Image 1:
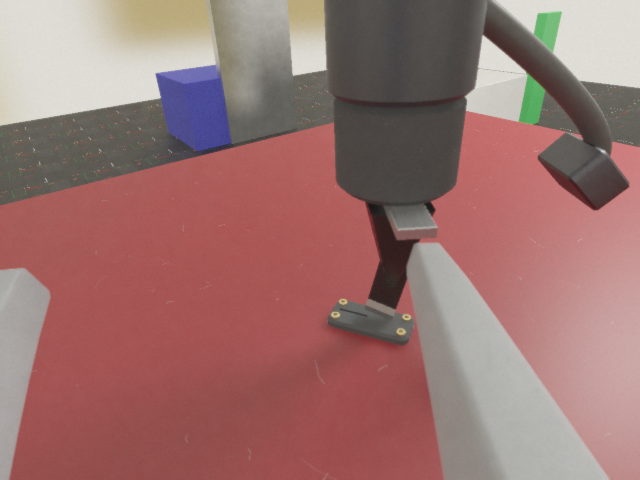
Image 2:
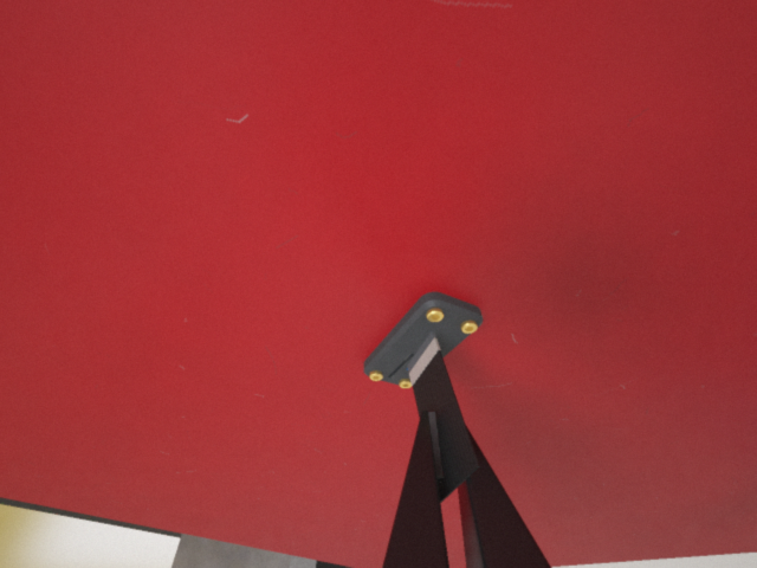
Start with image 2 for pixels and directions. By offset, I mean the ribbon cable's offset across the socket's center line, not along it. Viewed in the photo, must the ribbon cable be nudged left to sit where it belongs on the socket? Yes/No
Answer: Yes

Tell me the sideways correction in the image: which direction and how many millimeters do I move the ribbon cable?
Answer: Left, 8.3 mm

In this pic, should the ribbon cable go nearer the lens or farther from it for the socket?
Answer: Farther

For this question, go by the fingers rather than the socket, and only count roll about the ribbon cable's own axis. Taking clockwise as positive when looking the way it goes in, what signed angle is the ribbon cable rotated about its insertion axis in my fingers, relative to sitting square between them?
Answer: 25°

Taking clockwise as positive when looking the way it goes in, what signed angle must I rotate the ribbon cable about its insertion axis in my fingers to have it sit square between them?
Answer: -25°

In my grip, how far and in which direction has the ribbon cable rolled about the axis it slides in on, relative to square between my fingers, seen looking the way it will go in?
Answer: 25° clockwise

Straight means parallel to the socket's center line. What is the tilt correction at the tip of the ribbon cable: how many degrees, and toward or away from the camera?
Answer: 11° toward the camera

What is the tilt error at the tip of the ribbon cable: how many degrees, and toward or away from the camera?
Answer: 11° away from the camera

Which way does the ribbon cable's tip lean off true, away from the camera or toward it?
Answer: Away

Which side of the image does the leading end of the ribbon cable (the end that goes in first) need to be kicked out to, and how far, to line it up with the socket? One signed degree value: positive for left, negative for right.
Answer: -6°

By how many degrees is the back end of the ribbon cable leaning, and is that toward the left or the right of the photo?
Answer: 6°, toward the right.

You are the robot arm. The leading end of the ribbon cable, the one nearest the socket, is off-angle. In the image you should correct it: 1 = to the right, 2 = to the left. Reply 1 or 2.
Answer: 1
